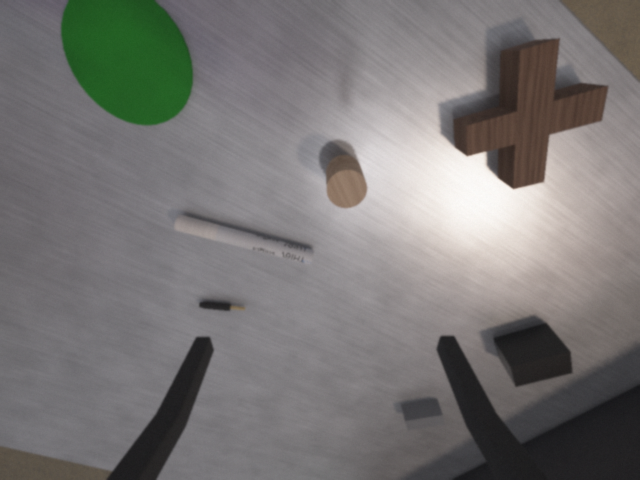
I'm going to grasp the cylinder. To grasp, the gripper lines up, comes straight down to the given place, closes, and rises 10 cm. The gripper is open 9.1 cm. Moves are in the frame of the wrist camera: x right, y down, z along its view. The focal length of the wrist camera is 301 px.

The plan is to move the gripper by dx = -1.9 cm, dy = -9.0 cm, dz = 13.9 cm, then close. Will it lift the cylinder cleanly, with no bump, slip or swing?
No

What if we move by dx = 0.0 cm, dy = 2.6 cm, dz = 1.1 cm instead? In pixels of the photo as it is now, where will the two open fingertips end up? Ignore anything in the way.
(221, 394) and (427, 394)

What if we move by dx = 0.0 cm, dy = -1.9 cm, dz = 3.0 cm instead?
(233, 285) and (414, 284)

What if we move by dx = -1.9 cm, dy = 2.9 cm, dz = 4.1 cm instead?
(204, 371) and (372, 370)

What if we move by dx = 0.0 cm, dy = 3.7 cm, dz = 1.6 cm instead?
(224, 411) and (424, 411)

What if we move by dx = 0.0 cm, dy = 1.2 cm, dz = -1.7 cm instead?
(195, 394) and (456, 393)

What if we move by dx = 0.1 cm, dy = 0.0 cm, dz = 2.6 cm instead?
(233, 325) and (419, 325)

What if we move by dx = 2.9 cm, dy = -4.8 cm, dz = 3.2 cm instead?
(290, 228) and (469, 227)

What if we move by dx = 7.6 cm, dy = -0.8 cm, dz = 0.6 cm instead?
(396, 320) and (613, 319)
